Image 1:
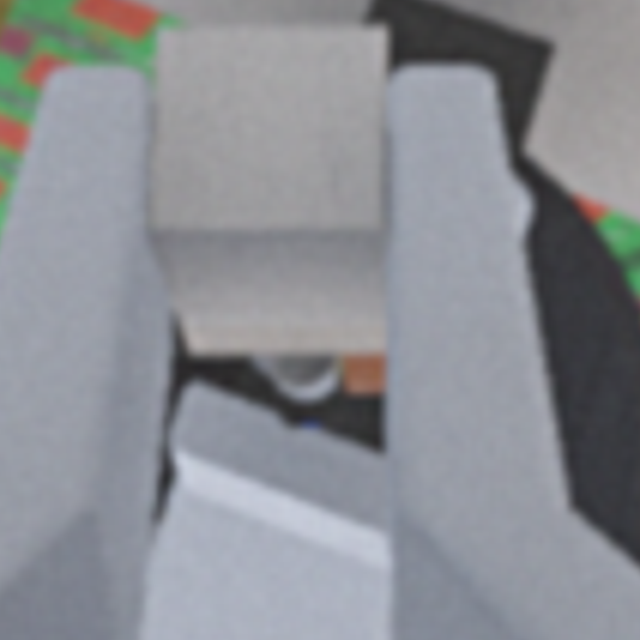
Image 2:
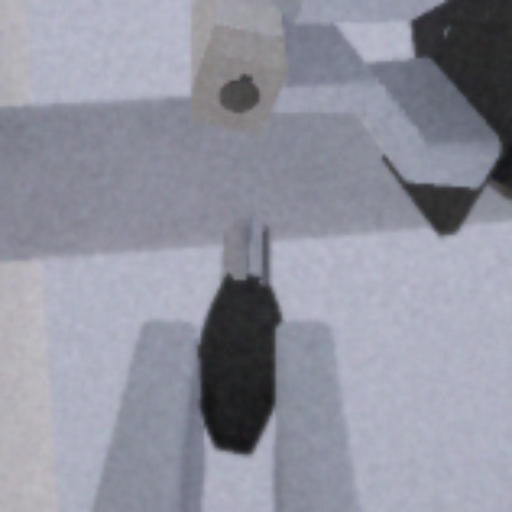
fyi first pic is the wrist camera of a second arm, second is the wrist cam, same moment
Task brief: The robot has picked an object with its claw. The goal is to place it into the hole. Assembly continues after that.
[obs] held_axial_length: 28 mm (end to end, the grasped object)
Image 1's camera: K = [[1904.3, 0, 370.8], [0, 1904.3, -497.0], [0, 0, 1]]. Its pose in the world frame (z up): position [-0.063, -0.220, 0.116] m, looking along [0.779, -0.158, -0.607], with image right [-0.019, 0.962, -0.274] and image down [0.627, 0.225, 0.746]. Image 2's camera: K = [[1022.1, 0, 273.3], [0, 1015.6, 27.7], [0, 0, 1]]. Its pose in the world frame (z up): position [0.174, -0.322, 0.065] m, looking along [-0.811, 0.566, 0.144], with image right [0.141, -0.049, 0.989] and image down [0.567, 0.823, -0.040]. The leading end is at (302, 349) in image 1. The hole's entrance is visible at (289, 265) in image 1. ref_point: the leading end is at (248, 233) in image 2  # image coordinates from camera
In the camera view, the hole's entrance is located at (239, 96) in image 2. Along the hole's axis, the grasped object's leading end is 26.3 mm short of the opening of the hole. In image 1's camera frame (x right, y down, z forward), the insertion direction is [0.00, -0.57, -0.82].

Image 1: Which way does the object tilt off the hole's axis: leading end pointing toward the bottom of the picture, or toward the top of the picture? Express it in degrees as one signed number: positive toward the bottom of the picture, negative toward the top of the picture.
5

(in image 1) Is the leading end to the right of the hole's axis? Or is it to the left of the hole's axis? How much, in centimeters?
0.0 cm

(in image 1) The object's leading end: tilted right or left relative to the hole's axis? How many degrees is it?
1 degree left

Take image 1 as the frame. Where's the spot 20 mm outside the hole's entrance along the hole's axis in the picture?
(299, 331)

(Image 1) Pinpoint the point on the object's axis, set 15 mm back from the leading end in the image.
(312, 369)

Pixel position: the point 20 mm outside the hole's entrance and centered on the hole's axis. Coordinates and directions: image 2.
(245, 196)

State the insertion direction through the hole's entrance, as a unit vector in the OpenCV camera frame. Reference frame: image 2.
[-0.07, -0.57, 0.82]

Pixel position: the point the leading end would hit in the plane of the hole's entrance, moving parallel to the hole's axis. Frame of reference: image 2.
(239, 96)

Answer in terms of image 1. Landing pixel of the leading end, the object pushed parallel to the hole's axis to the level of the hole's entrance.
(289, 265)
